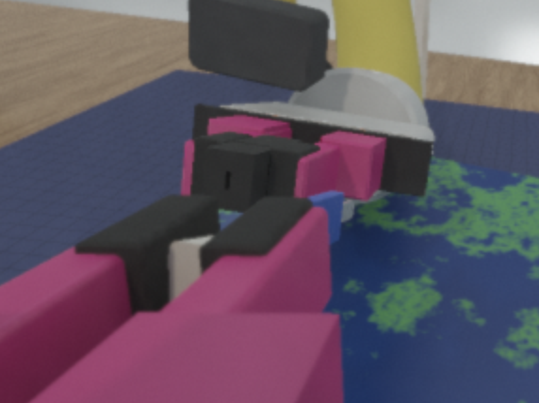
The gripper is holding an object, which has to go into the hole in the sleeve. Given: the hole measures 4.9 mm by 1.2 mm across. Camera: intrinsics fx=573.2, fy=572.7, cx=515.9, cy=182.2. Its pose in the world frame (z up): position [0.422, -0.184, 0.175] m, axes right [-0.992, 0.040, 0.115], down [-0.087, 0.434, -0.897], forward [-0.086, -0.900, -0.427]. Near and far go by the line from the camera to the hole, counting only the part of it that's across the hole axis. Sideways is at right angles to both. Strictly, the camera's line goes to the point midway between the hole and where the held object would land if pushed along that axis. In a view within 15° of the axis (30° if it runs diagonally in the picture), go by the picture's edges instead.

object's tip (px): (352, 208)
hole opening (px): (227, 180)
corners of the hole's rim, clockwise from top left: (226, 171), (230, 172), (229, 190), (224, 189)
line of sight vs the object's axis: 18°
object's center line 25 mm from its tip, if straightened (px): (328, 231)
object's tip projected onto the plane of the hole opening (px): (353, 207)
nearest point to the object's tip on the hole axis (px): (226, 181)
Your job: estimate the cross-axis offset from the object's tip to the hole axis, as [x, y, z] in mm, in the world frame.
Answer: [31.9, -1.2, 4.1]
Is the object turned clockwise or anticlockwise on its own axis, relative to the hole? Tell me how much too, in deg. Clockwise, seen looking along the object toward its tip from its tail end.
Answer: 2° anticlockwise
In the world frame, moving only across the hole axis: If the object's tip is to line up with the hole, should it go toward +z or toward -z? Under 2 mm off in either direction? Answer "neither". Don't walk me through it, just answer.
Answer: +z
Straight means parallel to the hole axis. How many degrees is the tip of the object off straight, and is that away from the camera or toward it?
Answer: 2°, toward the camera
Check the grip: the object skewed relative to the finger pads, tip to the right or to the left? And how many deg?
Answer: 5° right
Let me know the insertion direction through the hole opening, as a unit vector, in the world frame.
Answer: [0.00, -0.96, -0.28]
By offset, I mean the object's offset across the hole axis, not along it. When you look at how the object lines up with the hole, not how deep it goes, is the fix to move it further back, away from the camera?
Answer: Yes
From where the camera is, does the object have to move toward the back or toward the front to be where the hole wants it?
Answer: back
